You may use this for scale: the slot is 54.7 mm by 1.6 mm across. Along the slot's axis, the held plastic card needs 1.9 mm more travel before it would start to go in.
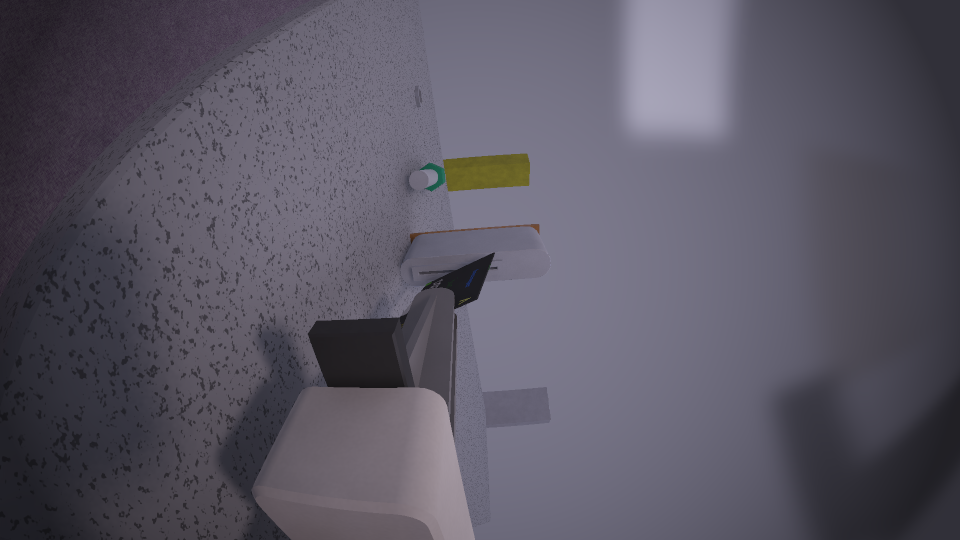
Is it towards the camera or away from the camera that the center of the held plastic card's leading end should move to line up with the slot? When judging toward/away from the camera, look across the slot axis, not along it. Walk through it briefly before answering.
Tip at [460, 268], slot at [457, 271]
Gap along the axis ≈ 1.9 mm
Pushed straight in, it lands at [460, 267]
Its miss has a component of 3.7 px towards the camera
Scale that way ≈ 1.31 px/mm
Offset = 3.7 / 1.31 = 2.8 mm
Answer: Away

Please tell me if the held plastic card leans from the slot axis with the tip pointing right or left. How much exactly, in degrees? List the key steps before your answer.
Tip at [460, 268]
30 mm back along its center line: [451, 282]
If it were straight, that would be at [457, 288]
The difference has a component of 7.5 px left
At about 1.63 px/mm, that's 7.5 / 1.63 = 4.6 mm
Its rear end leans asin(4.6 / 30) = 9° that way, so its tip points right
Answer: 9° right

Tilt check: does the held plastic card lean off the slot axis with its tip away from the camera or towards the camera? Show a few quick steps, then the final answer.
Tip at [460, 268]
30 mm back along its center line: [451, 282]
If it were straight, that would be at [457, 288]
The difference has a component of 4.7 px towards the camera
At about 1.45 px/mm, that's 4.7 / 1.45 = 3.2 mm
Its rear end leans asin(3.2 / 30) = 6° that way, so its tip points away from the camera
Answer: Away

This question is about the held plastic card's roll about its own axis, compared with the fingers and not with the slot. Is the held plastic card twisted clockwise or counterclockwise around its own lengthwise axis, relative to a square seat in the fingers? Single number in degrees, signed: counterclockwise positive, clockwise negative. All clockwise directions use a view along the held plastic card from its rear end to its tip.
24

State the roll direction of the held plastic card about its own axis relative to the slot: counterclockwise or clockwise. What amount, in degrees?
23° counterclockwise

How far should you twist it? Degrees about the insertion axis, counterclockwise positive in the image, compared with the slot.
-23

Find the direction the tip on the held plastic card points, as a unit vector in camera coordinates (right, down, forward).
[0.14, -0.28, 0.95]
